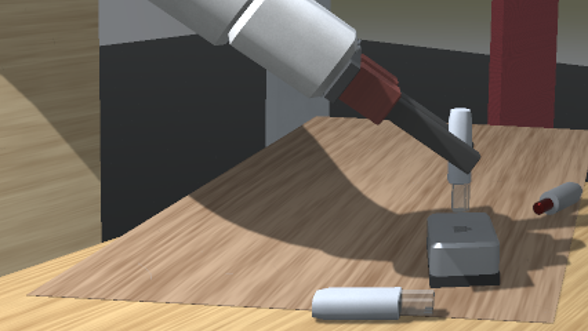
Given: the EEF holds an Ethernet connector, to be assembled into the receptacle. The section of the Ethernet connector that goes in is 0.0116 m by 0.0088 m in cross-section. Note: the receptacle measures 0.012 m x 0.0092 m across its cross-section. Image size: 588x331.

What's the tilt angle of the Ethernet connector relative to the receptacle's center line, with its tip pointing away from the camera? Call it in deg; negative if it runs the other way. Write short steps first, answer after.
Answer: If it were straight, the Ethernet connector would be seen about 76° from end-on
It's seen about 78° from end-on
Its back end leans 78 - 76 = 2° further from the camera, so its tip points nearer to the camera
Answer: -2
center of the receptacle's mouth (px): (460, 229)
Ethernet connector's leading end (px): (458, 210)
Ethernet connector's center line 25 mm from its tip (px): (459, 163)
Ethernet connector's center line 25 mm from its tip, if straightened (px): (459, 163)
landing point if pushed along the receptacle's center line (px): (458, 229)
